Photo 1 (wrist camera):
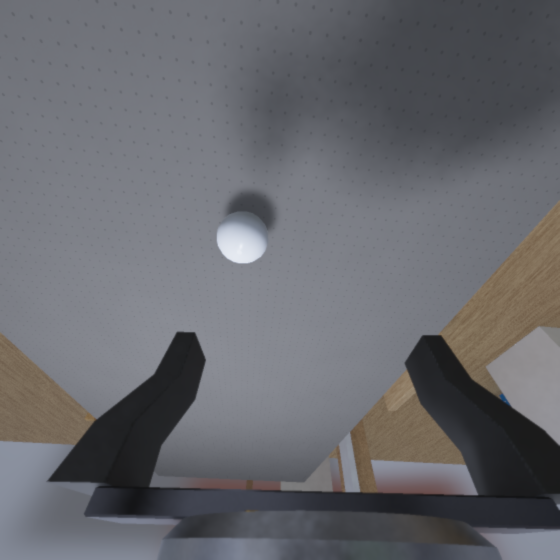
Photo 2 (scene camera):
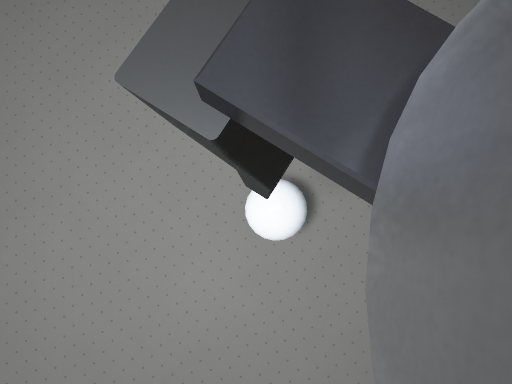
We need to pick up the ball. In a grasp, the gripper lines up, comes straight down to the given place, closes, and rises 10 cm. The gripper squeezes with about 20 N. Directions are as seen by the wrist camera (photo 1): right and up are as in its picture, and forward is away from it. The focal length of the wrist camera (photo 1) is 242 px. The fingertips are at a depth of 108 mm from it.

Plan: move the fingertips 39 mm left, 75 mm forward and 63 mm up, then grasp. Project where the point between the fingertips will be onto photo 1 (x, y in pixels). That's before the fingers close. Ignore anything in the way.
[243, 237]

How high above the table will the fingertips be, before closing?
19 mm

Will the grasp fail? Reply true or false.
false

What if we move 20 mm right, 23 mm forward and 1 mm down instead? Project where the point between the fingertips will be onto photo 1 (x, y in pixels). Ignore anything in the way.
[337, 338]

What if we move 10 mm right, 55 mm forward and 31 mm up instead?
[312, 278]

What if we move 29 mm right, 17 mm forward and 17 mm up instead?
[359, 306]
